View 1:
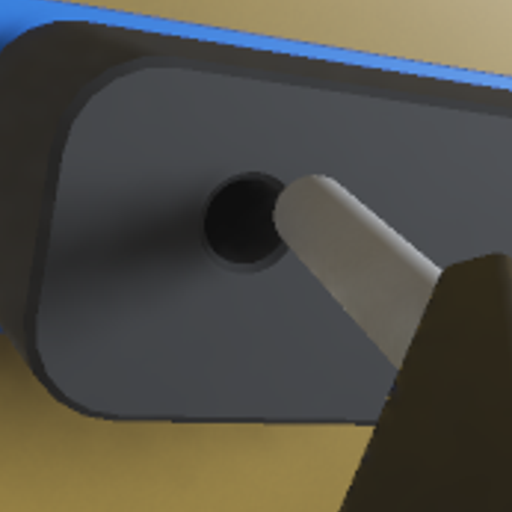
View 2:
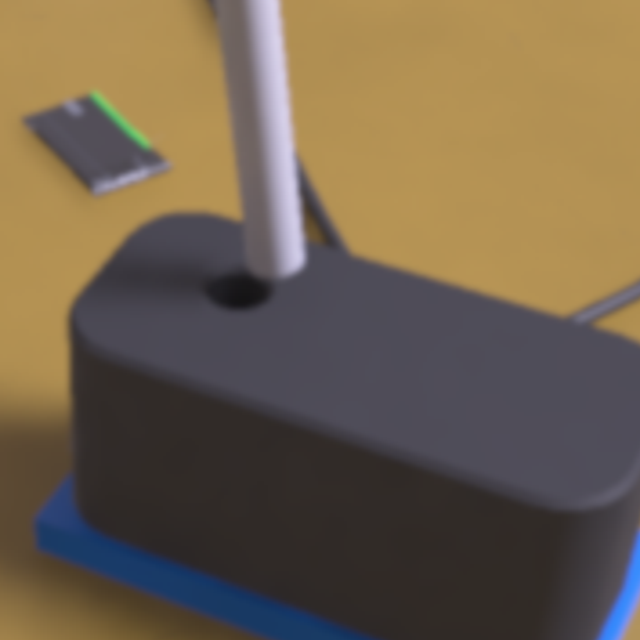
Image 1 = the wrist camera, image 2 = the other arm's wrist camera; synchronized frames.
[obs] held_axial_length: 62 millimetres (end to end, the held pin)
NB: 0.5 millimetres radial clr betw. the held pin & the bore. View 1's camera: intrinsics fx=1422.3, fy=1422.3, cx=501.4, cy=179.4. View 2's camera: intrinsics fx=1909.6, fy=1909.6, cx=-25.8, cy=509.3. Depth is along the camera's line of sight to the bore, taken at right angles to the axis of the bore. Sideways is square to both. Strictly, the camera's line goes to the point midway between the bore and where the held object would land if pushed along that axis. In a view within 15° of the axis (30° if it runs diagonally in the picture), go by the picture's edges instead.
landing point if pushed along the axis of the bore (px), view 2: (273, 286)
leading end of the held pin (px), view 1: (312, 213)
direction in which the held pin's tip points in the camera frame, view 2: [0.20, 0.71, 0.68]
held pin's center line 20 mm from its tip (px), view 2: (261, 135)
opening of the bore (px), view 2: (237, 287)
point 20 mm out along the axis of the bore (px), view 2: (243, 166)
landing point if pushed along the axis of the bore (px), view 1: (295, 203)
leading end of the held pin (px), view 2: (275, 260)
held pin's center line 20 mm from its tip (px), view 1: (372, 272)

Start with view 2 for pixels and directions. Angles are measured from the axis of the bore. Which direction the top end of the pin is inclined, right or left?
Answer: It is inclined to the left.

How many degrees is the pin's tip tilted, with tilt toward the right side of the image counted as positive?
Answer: 8°
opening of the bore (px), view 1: (249, 223)
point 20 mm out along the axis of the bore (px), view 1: (331, 274)
